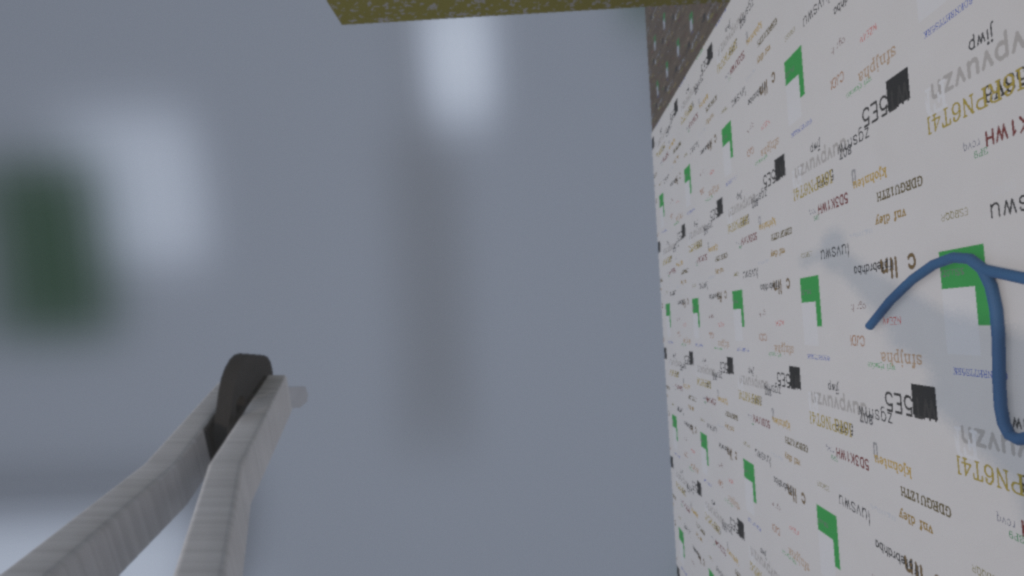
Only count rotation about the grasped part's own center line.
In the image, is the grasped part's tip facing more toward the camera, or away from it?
away

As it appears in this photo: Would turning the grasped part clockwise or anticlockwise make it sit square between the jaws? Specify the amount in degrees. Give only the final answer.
anticlockwise, 4 degrees

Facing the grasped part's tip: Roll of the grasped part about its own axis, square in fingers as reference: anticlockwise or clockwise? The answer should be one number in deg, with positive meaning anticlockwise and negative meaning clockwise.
4

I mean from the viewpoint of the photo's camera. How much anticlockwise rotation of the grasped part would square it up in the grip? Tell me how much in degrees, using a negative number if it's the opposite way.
4
